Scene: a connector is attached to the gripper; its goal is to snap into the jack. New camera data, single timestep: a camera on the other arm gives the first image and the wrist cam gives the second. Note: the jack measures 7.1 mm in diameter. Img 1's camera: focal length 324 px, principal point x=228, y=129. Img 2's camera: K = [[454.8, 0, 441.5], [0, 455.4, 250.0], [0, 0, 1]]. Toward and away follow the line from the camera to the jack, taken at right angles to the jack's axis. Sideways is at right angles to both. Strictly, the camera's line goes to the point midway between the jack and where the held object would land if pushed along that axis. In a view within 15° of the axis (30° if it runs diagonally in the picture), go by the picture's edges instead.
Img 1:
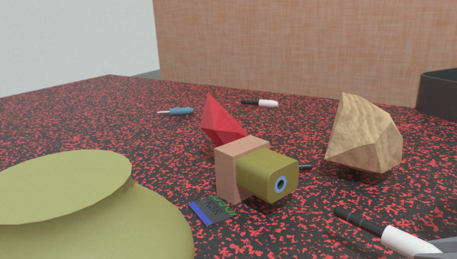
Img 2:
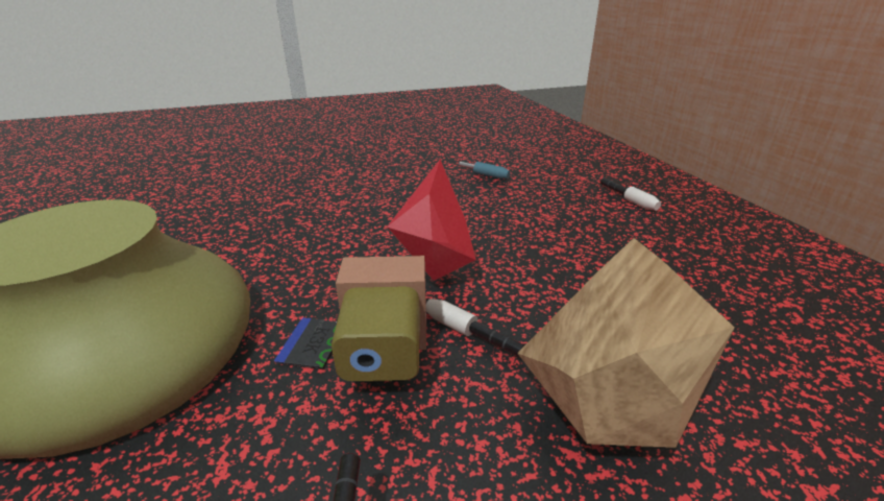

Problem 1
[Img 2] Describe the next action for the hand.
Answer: It's lined up and straight, so slide it straight in.
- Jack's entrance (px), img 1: x=280, y=184
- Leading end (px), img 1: x=335, y=210
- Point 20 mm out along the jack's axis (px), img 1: x=304, y=195
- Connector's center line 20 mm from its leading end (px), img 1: x=367, y=225
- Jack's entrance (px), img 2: x=365, y=360
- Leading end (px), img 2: x=350, y=457
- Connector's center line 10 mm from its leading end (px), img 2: x=346, y=487
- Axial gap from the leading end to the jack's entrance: 42.5 mm
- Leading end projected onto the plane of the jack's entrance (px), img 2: x=366, y=360
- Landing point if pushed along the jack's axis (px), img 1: x=280, y=184
